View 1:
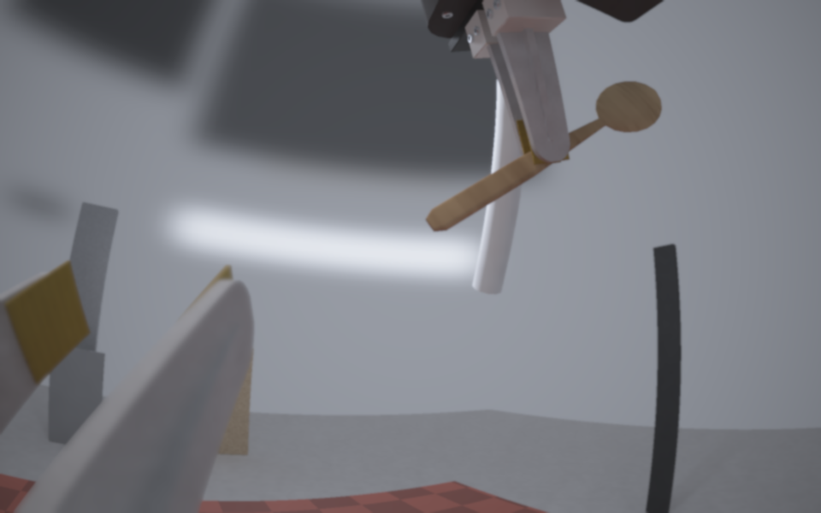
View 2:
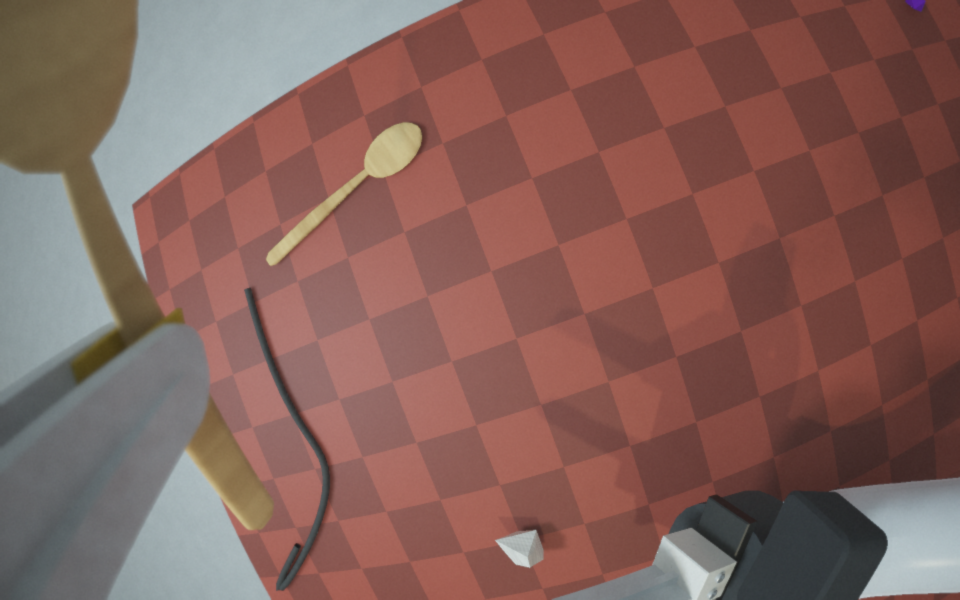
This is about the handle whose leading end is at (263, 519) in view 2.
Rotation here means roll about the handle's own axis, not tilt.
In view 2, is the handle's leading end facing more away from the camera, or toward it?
away
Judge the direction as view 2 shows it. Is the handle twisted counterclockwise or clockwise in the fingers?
clockwise
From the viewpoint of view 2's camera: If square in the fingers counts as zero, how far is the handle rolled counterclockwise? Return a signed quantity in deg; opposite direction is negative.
-27
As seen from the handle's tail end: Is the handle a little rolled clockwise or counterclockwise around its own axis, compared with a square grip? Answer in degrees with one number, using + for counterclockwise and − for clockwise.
-27
